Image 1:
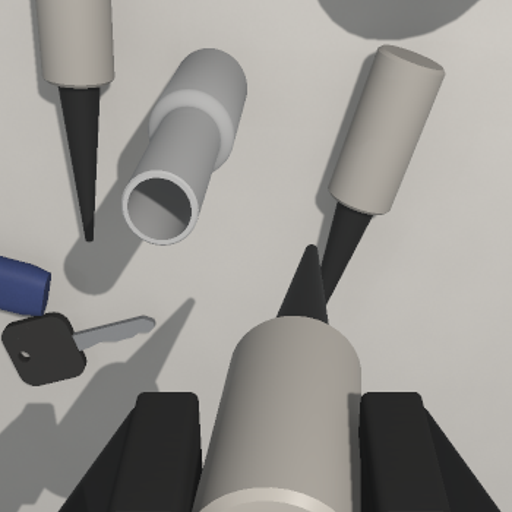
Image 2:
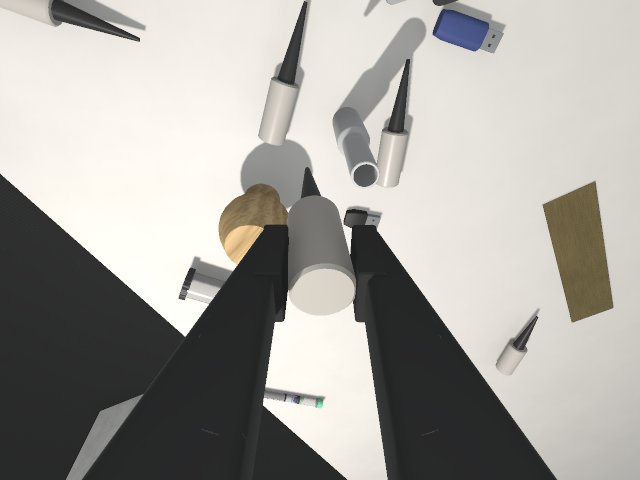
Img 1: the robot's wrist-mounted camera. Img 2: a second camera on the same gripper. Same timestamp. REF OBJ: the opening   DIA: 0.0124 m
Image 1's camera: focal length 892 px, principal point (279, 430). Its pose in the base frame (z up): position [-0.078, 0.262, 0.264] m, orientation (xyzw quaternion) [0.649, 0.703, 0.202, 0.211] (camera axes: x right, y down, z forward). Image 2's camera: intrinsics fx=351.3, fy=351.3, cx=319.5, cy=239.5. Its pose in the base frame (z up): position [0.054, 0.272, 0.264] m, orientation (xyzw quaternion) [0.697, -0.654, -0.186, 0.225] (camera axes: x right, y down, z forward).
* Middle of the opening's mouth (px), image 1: (159, 209)
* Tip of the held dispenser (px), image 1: (311, 250)
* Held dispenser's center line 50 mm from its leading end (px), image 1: (293, 385)
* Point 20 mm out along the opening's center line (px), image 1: (142, 250)
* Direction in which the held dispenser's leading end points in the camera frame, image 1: [0.08, -0.56, 0.83]
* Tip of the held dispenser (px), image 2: (307, 169)
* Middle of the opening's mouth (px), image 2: (365, 175)
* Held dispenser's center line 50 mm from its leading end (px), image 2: (314, 222)
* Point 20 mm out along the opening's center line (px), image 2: (371, 193)
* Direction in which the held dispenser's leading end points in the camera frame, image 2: [-0.08, -0.56, 0.83]
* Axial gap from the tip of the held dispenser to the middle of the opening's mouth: 5.0 mm
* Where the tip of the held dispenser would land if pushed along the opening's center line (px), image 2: (307, 165)
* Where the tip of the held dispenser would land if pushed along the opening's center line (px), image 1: (311, 240)
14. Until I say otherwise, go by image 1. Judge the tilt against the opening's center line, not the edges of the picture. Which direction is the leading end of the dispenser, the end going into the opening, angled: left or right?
right
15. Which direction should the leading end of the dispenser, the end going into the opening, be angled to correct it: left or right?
left
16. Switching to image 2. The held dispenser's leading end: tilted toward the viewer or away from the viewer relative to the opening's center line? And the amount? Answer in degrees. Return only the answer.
Toward, 1 degree
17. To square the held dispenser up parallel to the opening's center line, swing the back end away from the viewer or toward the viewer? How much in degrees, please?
Toward, 1 degree
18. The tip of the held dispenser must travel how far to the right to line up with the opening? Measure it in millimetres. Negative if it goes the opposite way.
27.5
